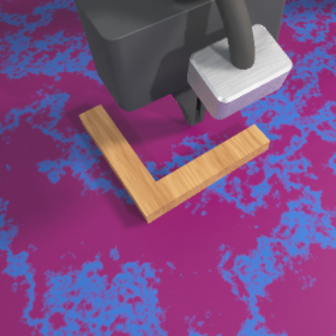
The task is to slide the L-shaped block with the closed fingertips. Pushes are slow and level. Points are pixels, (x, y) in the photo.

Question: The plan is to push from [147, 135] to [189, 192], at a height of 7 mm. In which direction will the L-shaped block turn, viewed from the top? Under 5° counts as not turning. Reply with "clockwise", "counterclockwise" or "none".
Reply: none
